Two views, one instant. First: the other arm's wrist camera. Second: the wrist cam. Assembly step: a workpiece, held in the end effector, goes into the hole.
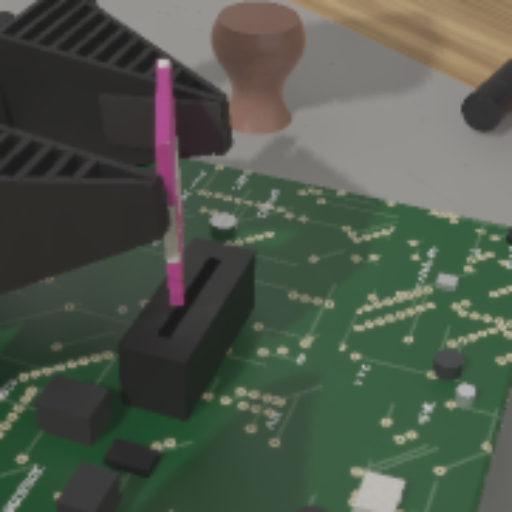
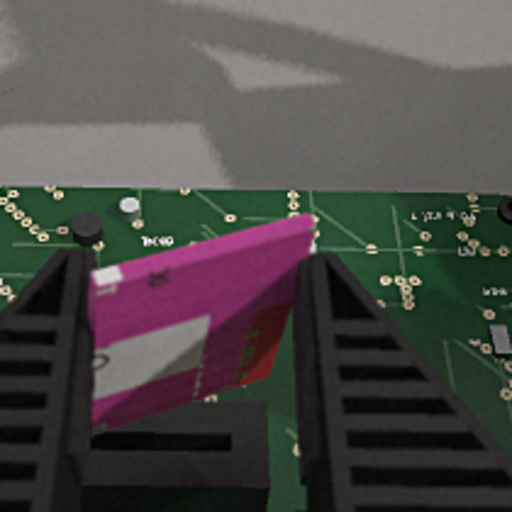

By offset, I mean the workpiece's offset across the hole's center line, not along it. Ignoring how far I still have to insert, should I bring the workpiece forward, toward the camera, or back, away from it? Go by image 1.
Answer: I should bring it back.
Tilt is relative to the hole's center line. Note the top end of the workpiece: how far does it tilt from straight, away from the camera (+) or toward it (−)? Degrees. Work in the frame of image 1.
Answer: -5°
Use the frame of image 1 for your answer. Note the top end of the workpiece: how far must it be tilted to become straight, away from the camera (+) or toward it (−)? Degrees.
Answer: 5°
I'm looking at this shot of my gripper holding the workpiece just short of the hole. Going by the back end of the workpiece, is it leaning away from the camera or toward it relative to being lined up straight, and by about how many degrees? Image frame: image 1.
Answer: Toward the camera, 5°
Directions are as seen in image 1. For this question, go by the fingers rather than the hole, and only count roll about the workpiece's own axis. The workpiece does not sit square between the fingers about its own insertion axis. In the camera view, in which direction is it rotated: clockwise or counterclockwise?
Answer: Counterclockwise
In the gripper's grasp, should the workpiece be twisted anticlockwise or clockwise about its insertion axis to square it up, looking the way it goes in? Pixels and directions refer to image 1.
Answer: Clockwise
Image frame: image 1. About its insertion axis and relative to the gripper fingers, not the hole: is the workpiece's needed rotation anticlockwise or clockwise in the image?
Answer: clockwise
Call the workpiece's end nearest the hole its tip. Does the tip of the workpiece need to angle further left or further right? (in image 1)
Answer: Further left
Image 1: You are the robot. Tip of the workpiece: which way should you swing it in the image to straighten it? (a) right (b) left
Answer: b
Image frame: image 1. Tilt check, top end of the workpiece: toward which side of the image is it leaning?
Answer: Left
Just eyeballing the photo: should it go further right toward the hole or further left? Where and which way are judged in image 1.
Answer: It should go further right.
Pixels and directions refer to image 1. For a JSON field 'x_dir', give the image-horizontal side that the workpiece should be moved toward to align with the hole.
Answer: right
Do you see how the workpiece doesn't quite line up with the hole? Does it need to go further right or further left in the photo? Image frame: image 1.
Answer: It needs to go further right.
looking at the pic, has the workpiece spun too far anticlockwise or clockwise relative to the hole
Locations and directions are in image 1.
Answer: anticlockwise
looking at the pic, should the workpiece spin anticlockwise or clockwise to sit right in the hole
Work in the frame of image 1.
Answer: clockwise
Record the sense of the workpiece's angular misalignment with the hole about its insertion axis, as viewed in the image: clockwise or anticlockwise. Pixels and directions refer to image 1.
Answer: anticlockwise
